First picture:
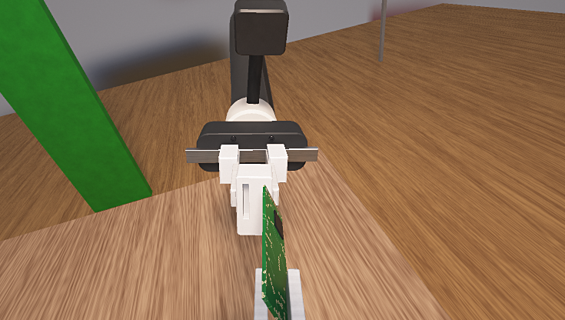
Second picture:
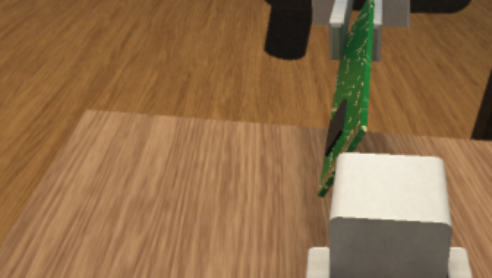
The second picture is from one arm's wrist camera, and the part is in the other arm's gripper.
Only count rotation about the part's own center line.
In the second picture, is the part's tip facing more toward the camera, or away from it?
Toward

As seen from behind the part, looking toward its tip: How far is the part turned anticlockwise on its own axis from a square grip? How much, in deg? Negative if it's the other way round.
25

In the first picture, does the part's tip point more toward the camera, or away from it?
Away

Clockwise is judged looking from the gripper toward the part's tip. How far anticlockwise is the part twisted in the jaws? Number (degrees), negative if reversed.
25
